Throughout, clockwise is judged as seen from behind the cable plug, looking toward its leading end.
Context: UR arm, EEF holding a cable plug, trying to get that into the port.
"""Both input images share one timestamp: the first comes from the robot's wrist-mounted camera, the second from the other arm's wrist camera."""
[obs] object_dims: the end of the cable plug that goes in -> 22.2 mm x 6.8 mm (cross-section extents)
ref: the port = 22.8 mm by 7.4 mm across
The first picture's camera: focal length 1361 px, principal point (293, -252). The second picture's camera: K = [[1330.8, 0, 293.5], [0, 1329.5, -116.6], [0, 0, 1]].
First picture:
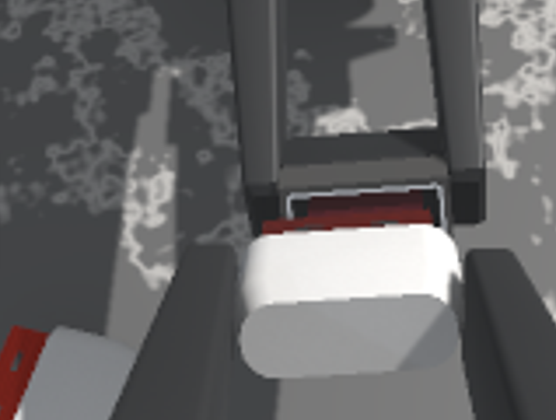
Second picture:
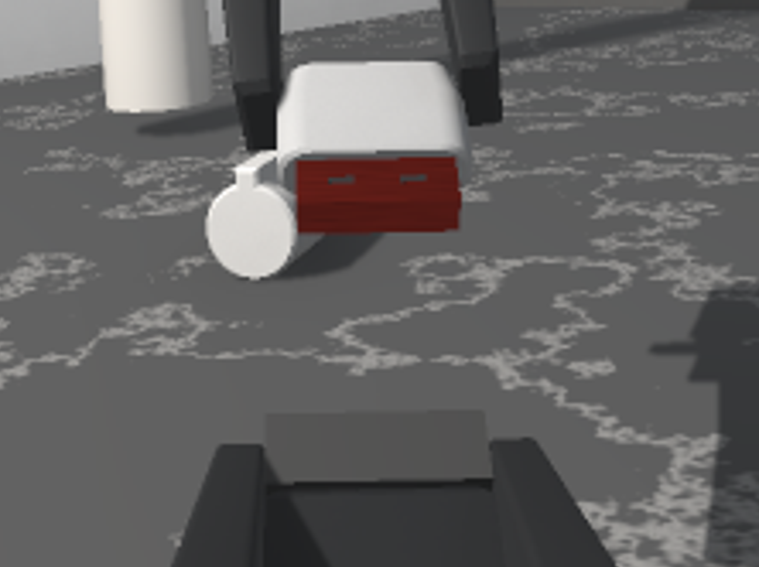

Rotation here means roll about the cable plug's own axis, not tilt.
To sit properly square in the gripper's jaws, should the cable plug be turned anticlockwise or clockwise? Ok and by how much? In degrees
clockwise, 6°
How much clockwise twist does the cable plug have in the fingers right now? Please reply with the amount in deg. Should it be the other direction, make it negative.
-6
